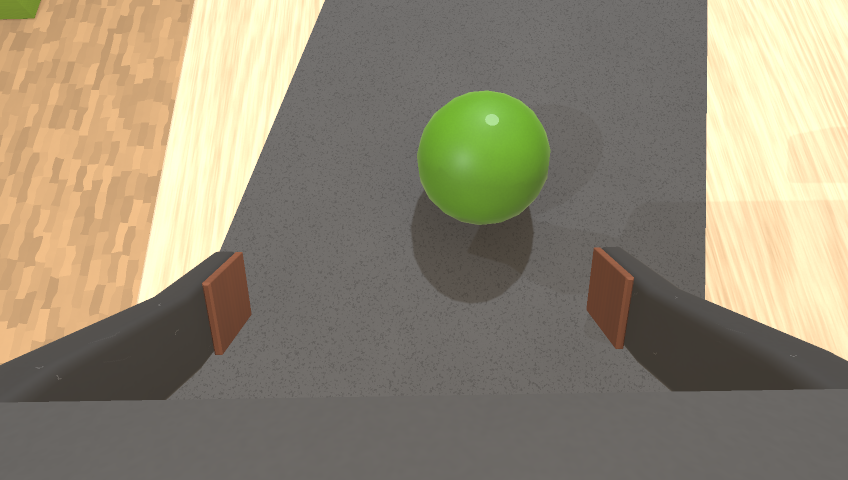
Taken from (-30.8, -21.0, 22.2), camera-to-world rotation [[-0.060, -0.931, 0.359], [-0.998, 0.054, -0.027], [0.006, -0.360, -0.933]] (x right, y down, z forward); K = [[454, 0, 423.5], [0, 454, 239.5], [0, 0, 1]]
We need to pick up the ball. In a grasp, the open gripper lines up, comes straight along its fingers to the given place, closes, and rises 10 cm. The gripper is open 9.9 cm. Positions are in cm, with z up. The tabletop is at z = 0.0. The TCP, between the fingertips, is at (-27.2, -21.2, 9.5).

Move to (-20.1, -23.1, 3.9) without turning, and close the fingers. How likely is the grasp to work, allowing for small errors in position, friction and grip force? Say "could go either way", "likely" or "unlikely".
likely

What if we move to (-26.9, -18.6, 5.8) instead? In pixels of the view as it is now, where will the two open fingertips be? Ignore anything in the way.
(212, 305) and (483, 302)

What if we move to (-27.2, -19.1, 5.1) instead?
(235, 318) and (497, 314)

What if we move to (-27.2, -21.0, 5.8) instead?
(279, 311) and (550, 307)

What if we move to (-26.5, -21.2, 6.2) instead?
(281, 289) and (554, 285)

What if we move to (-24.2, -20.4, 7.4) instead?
(254, 218) and (533, 215)

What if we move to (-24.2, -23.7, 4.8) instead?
(356, 239) and (596, 237)

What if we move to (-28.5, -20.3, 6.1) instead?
(253, 347) and (537, 343)

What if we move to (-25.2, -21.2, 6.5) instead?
(281, 253) and (550, 250)
